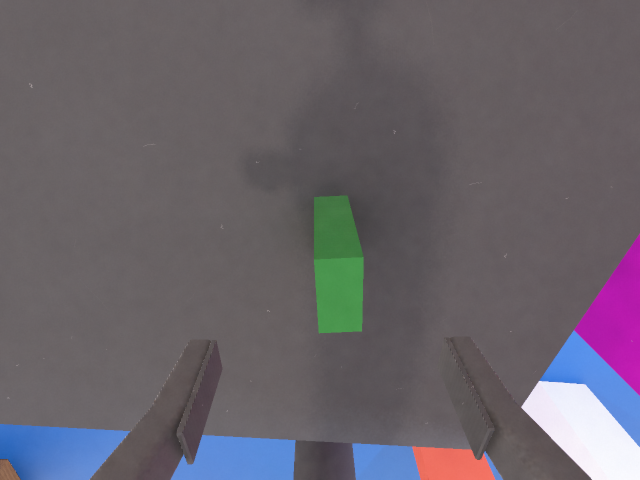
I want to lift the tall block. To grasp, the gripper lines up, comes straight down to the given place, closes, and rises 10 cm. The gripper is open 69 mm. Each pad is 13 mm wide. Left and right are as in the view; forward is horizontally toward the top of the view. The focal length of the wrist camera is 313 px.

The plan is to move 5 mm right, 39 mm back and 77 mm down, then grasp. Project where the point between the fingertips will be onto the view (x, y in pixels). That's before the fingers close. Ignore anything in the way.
(331, 295)

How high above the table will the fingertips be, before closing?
51 mm

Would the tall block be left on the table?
No.

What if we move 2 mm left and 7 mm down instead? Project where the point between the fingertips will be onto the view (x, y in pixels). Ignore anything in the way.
(325, 335)

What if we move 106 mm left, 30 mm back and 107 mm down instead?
(161, 257)

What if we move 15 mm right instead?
(377, 352)

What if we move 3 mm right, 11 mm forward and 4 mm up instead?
(341, 334)

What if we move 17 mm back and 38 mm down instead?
(326, 312)

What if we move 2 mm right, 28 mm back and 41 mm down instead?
(329, 326)

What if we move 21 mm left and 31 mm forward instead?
(255, 270)
